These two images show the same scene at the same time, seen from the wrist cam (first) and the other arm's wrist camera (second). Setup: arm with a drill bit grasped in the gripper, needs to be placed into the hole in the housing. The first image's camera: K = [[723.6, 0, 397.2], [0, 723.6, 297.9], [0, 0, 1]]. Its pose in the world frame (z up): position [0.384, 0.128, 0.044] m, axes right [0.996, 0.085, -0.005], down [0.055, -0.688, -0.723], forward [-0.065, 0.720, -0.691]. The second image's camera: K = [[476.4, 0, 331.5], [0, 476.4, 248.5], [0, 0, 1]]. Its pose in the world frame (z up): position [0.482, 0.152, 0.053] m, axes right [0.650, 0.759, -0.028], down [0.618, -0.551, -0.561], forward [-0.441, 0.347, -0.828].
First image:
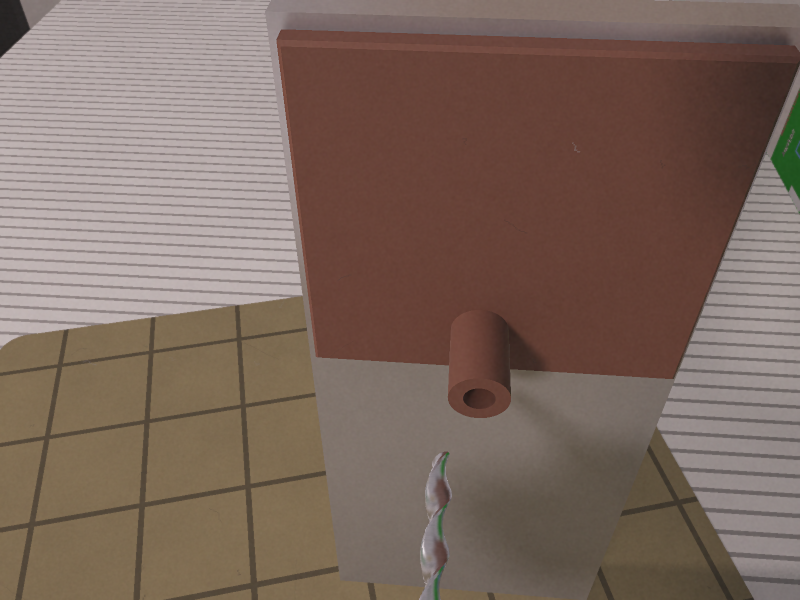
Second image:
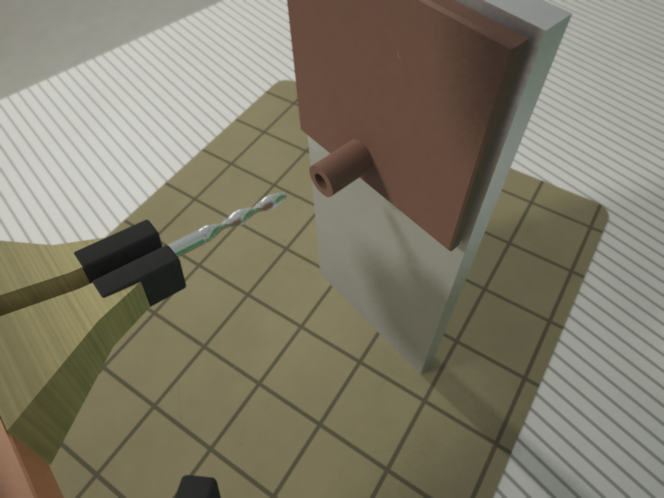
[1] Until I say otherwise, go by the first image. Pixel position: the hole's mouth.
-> (479, 398)

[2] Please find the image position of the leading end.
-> (440, 458)

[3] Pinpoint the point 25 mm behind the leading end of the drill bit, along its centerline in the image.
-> (433, 572)

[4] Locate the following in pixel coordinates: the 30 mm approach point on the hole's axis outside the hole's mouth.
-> (478, 538)

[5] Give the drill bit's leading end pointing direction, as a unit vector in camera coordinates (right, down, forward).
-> [0.09, -0.57, 0.82]

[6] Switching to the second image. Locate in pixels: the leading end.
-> (283, 195)

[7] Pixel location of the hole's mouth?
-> (320, 181)

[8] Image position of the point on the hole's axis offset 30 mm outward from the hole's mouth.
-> (249, 227)

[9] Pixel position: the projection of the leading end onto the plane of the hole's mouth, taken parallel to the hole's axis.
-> (308, 179)

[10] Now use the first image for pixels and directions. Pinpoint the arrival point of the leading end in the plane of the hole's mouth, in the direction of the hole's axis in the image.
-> (443, 411)

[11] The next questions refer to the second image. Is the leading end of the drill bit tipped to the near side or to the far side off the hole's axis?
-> far side

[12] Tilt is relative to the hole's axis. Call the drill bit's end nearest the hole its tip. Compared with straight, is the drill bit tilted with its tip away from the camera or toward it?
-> It's tilted with its tip away from the camera.

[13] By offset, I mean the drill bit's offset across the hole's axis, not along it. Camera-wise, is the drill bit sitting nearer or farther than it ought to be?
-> farther

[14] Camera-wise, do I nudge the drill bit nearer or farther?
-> nearer

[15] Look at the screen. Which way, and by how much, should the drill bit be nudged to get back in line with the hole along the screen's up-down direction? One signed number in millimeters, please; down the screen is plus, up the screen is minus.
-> +3 mm

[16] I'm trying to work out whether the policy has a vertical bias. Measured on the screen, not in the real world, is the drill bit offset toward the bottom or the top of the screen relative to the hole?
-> Top
